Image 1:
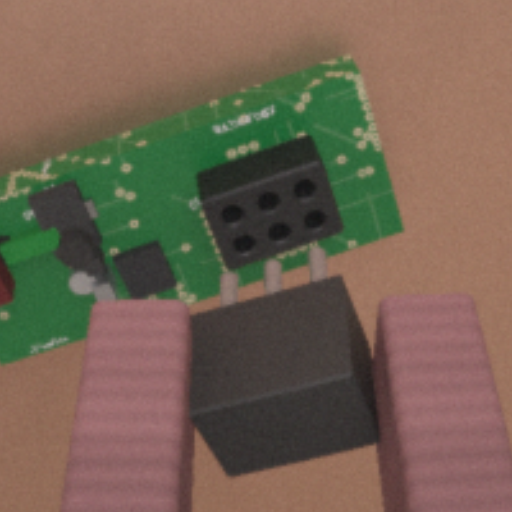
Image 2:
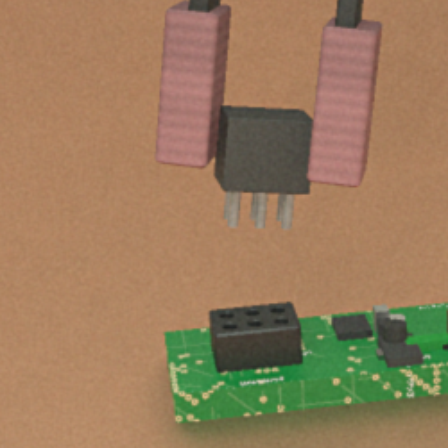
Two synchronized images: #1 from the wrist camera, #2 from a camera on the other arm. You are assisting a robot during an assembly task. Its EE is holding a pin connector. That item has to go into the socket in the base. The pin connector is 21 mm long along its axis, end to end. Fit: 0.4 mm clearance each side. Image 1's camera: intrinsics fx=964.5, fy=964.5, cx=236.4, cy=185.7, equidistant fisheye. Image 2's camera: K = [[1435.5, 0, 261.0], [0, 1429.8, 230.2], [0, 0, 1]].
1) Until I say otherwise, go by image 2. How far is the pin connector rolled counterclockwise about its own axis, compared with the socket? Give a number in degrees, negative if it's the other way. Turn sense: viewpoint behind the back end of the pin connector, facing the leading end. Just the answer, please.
3

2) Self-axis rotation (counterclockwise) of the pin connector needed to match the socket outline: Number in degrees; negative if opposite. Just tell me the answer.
-3

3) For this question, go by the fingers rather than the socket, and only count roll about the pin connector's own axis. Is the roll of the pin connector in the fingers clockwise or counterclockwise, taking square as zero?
counterclockwise

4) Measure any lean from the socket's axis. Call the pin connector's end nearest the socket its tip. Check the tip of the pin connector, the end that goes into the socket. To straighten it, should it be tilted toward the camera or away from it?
Away from it

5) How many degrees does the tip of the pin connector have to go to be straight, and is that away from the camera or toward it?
6°, away from the camera

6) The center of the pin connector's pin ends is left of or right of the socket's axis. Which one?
right

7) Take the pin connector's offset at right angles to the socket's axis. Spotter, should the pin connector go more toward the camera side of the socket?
No

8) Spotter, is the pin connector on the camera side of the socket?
Yes

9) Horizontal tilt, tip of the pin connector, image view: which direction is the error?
Left

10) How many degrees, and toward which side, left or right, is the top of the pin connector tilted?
8 degrees, right
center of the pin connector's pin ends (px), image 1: (280, 282)
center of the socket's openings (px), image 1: (274, 218)
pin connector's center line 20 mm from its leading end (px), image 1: (286, 421)
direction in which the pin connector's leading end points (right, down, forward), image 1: [0.00, -0.59, 0.80]
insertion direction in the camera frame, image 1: [-0.12, -0.48, 0.87]
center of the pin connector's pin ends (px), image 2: (257, 223)
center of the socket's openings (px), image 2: (254, 317)
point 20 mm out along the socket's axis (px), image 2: (248, 224)
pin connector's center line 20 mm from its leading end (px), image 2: (266, 119)
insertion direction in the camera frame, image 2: [0.05, 0.92, 0.38]
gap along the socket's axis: 22.4 mm
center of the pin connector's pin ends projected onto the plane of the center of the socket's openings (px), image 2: (263, 329)
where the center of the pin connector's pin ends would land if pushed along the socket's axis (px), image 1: (253, 186)

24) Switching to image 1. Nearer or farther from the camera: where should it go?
farther

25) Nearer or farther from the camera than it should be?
nearer
